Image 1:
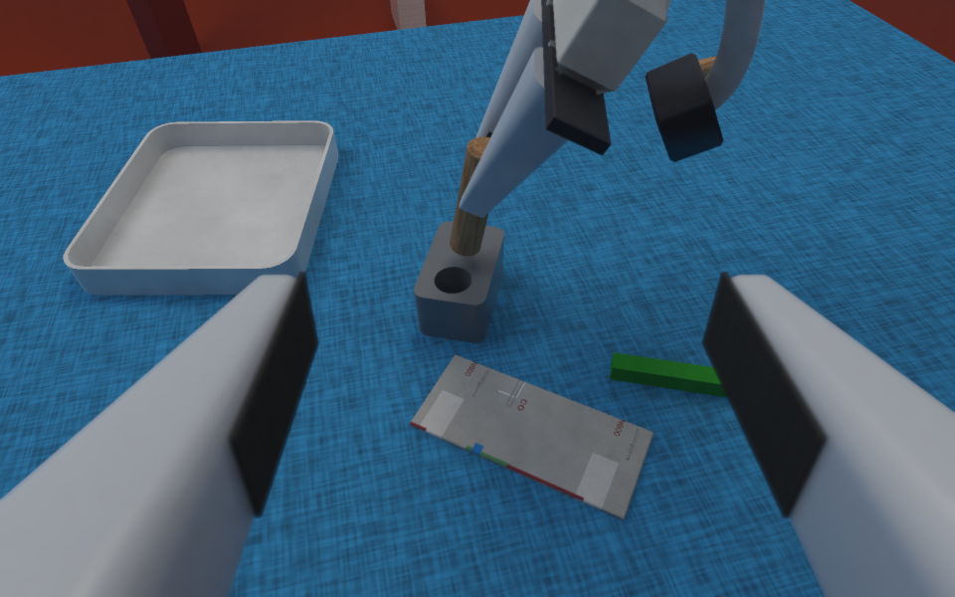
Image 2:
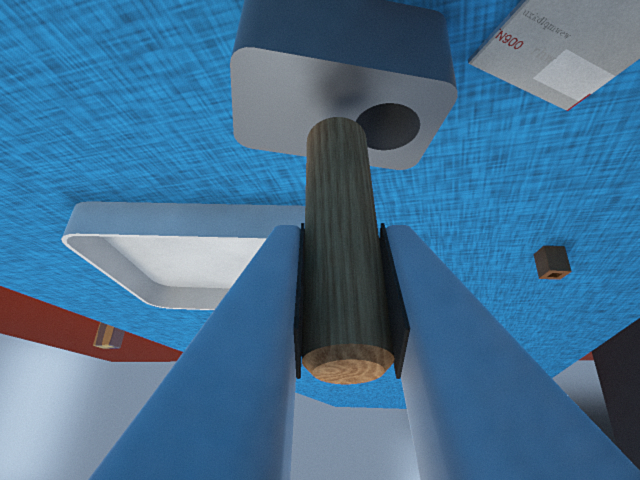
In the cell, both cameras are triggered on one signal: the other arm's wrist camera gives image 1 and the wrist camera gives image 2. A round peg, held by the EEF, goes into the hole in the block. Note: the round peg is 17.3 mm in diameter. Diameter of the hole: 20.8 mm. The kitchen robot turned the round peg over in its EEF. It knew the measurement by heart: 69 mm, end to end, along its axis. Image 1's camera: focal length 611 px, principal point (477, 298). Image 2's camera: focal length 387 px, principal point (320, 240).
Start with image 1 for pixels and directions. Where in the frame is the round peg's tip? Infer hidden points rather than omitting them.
(464, 247)
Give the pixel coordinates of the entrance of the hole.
(453, 279)
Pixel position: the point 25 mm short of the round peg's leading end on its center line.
(471, 214)
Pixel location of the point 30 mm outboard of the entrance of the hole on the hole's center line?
(450, 238)
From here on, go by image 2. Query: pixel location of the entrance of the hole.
(386, 128)
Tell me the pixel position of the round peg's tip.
(336, 138)
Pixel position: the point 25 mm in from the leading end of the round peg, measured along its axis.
(339, 200)
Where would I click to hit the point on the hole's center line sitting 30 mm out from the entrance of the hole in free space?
(389, 208)
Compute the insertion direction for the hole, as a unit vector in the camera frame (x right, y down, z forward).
[0.05, -0.89, 0.46]
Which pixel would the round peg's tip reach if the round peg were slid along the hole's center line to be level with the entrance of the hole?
(337, 113)
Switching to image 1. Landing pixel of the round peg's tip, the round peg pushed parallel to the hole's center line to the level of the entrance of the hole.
(465, 260)
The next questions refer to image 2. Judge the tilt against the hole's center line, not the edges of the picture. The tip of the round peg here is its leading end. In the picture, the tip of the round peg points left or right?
left
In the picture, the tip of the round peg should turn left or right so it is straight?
right
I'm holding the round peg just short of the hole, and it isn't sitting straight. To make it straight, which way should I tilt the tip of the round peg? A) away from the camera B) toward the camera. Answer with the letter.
B
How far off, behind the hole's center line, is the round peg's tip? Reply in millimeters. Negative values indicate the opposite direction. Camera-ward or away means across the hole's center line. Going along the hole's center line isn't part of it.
-7.1
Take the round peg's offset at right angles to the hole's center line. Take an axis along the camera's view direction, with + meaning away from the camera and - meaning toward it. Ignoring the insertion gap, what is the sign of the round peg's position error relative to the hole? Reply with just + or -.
-
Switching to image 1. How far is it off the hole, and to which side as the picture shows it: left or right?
7.3 mm to the right
